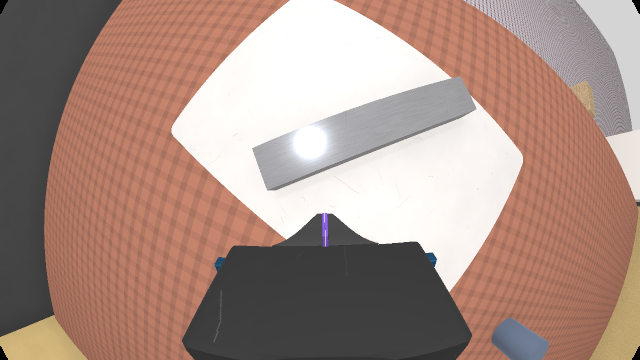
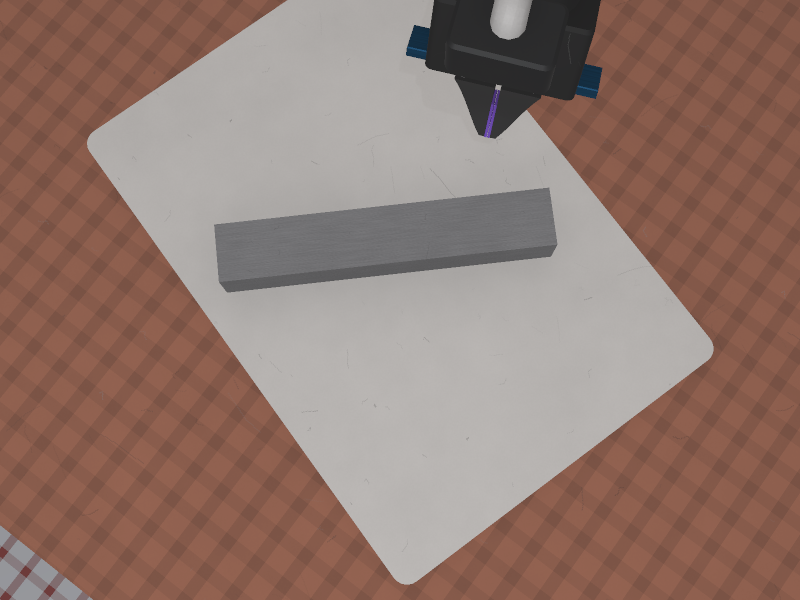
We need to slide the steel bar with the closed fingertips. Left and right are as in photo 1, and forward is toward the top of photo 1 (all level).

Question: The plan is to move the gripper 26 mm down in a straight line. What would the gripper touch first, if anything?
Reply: Nothing
